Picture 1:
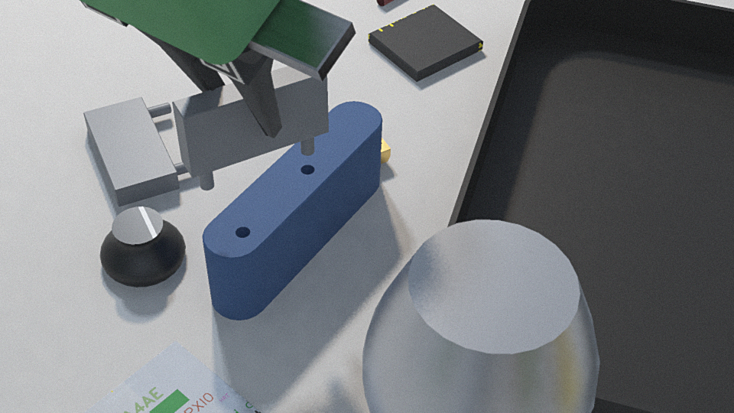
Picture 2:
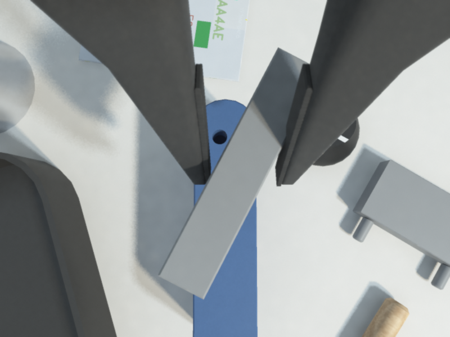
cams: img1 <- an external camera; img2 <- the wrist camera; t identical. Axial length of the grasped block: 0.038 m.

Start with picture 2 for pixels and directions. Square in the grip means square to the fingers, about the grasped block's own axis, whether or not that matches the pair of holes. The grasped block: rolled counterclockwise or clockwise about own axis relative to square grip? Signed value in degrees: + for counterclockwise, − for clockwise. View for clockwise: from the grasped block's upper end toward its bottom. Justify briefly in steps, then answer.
Across its bottom, its midline runs from (224, 174) to (239, 181)
Square in the fingers, that would run from (224, 177) to (239, 177)
So it's rolled about 28° clockwise
Answer: -28
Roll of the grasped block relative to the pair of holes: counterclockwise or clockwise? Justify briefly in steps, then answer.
Across its bottom, its midline runs from (224, 174) to (239, 181)
Matched to the pair of holes, that would run from (224, 177) to (239, 177)
So it's rolled about 28° clockwise
Answer: Clockwise
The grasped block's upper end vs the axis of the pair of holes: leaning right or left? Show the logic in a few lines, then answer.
Bottom at (231, 177)
30 mm back along its center line: (239, 172)
If it were straight, that would be at (234, 168)
The difference has a component of 4.9 px right
At about 4.43 px/mm, that's 4.9 / 4.43 = 1.1 mm
Its upper end leans asin(1.1 / 30) = 2° that way, so its bottom points left
Answer: Right
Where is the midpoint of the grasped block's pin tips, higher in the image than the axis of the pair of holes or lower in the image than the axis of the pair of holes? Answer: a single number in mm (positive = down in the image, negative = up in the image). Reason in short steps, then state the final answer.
Bottom at (231, 177), pair of holes at (219, 191)
Gap along the axis ≈ 17.1 mm
Pushed straight in, it lands at (231, 181)
Its miss has a component of 10.7 px up in the image
Scale that way ≈ 2.77 px/mm
Offset = 10.7 / 2.77 = 3.9 mm
Answer: -3.9
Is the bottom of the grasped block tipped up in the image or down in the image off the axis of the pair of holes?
Up
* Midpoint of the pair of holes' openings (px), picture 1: (276, 200)
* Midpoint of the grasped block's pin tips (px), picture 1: (258, 169)
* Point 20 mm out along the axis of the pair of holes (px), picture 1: (273, 162)
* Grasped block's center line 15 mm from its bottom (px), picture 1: (255, 138)
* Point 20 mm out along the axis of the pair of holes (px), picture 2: (218, 189)
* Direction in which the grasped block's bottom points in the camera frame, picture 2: [-0.04, 0.05, 1.00]
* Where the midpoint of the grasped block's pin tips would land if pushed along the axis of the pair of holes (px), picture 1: (261, 201)
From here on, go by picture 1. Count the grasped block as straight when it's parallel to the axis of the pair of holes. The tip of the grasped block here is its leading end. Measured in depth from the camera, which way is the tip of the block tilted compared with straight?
Toward the camera
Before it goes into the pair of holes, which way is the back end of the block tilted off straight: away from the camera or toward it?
The back end is tilted 3° away from the camera.
